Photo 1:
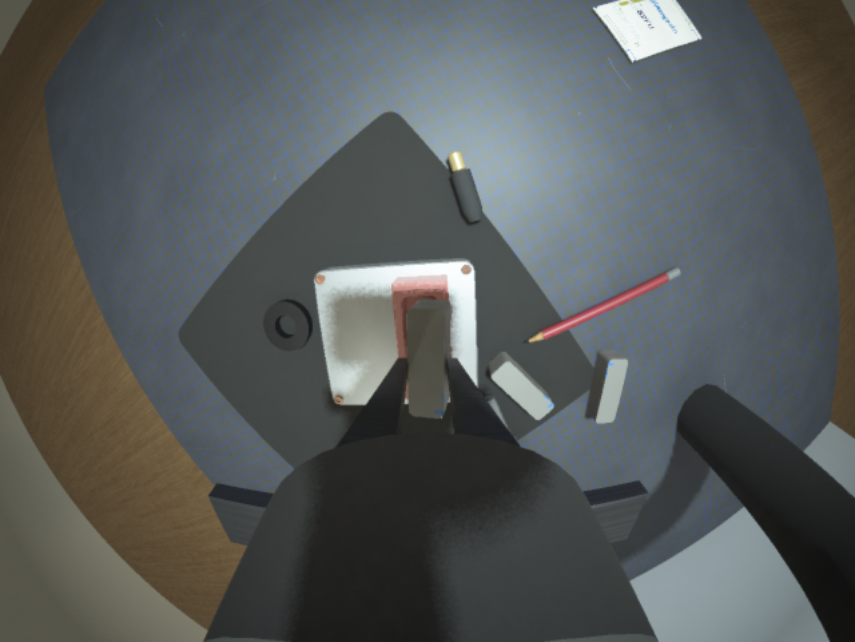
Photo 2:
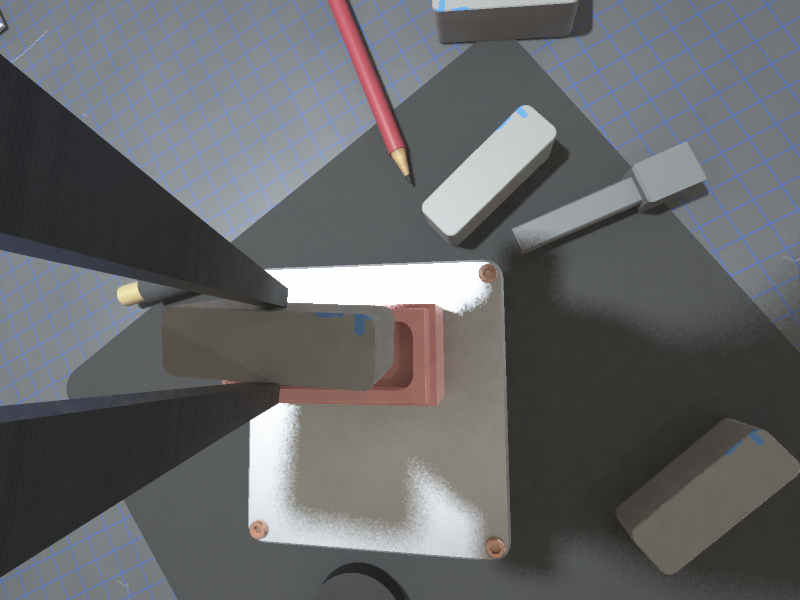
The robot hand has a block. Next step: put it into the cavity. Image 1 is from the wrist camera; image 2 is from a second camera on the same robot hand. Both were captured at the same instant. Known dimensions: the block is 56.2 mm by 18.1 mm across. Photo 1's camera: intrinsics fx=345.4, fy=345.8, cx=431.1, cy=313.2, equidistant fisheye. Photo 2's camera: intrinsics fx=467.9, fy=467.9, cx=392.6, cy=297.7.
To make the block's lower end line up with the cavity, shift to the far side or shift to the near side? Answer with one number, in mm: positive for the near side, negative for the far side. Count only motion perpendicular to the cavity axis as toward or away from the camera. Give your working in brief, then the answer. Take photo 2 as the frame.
Photo 2: leading end at [297, 334], cavity at [319, 355]
Photo 1: leading end at [433, 351], cavity at [422, 347]
Let g be the gap along the axis, d the offset away from photo 2's camera, and s the offset downward in photo 2
s ≈ -6.7 mm
In photo 2 it looks 5.4 mm out along the axis: 0.35 g + 0.94 d + 0.06 s = 5.4
In photo 1 it looks 1.5 mm out along the axis: 0.35 g - 0.91 d + 0.23 s = 1.5
Solving: g = 12.6 mm, d = 1.5 mm
Answer: 1.5

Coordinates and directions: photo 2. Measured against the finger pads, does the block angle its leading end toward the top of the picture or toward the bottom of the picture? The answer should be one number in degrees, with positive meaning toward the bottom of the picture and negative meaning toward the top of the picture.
-12

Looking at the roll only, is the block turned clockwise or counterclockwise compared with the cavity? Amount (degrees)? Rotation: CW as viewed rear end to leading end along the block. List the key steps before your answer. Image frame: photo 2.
Across its leading end, its midline runs from [297, 365] to [297, 302]
Matched to the cavity, that would run from [299, 365] to [295, 302]
So it's rolled about 4° clockwise
Answer: Clockwise, 4 deg

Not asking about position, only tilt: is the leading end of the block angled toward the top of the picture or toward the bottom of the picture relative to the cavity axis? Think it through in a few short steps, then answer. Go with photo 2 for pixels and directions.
Leading end at [297, 334]
20 mm back along its center line: [264, 346]
If it were straight, that would be at [265, 333]
The difference has a component of 13.0 px toward the bottom of the picture
At about 4.13 px/mm, that's 13.0 / 4.13 = 3.1 mm
Its rear end leans asin(3.1 / 20) = 9° that way, so its leading end points toward the top of the picture
Answer: Up

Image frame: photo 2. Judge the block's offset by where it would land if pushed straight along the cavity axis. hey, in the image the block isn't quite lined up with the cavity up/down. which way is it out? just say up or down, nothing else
up

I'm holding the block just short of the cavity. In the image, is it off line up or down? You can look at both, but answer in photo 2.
up
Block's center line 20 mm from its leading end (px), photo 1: [426, 366]
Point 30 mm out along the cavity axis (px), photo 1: [419, 368]
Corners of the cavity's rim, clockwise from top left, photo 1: [400, 296], [438, 294], [443, 392], [408, 393]
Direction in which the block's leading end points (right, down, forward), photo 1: [0.19, -0.24, 0.95]
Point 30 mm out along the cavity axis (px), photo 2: [276, 360]
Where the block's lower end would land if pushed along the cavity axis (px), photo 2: [313, 334]
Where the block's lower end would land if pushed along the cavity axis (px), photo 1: [434, 343]

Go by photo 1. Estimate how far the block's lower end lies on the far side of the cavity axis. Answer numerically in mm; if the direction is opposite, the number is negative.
-2.8
